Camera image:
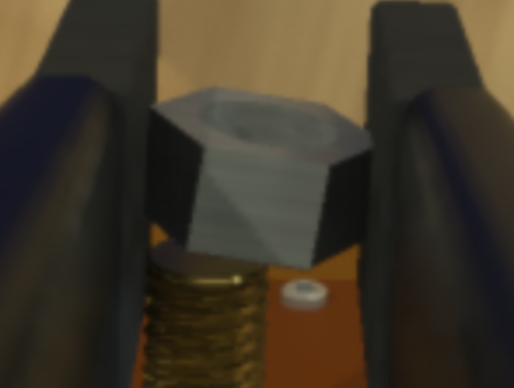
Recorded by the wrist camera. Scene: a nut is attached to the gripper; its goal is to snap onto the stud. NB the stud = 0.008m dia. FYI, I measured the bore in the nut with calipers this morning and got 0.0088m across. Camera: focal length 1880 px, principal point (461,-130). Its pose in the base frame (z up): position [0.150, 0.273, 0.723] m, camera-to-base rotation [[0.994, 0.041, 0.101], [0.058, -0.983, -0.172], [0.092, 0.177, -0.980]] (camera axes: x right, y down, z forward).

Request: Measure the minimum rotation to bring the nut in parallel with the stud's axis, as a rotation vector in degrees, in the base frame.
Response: [1, 0, 8]

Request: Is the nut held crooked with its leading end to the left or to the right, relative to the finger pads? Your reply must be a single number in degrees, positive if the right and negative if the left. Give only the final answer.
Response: -8

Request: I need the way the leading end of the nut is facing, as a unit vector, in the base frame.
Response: [-0.13, -0.99, 0.01]

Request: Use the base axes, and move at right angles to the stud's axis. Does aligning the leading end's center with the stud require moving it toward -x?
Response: Yes

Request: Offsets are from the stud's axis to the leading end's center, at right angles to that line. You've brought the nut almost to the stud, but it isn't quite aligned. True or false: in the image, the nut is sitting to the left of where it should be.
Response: False

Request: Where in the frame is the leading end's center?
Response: (249,226)

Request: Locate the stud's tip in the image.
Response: (208,253)

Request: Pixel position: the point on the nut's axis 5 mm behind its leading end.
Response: (263,151)

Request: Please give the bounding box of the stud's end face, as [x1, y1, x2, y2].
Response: [147, 231, 268, 276]

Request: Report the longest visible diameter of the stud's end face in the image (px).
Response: 122

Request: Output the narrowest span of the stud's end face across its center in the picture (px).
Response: 45

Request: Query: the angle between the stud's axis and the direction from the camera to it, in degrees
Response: 68

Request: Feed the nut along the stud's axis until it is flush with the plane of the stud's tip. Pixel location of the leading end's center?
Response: (248,258)

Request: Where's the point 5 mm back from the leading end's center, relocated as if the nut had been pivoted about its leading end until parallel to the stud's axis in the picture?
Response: (252,150)
